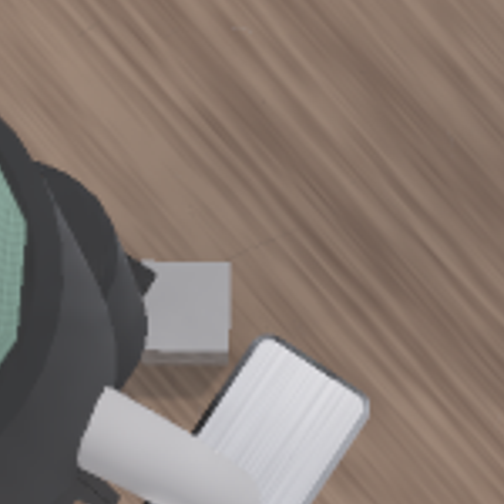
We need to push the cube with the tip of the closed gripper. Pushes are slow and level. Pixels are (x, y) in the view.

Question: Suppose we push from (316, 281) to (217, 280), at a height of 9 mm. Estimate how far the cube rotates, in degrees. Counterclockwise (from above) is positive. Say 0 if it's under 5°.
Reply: 27
